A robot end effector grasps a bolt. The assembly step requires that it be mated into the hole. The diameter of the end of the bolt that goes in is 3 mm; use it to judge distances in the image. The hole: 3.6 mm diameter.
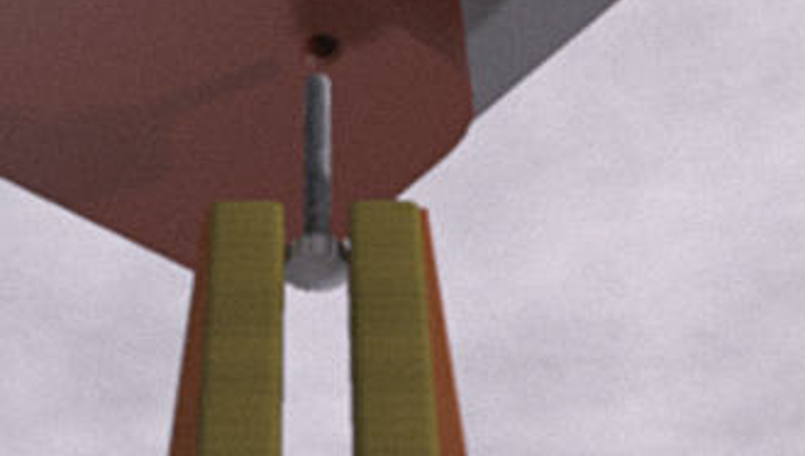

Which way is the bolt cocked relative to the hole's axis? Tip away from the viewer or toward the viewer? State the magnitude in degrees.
Toward, 5°
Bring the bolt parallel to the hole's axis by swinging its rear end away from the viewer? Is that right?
No
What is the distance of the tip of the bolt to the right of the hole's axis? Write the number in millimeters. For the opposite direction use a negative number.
-0.5
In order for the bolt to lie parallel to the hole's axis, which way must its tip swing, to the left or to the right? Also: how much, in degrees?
Left, 1°
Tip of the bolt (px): (317, 82)
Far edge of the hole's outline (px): (321, 62)
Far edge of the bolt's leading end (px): (317, 90)
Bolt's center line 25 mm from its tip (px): (316, 257)
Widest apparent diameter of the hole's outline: 31 px
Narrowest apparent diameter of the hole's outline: 24 px
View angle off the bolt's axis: 46°
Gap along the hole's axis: 5.1 mm
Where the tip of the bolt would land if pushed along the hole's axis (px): (316, 53)
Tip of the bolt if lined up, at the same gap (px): (321, 78)
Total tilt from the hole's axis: 5°
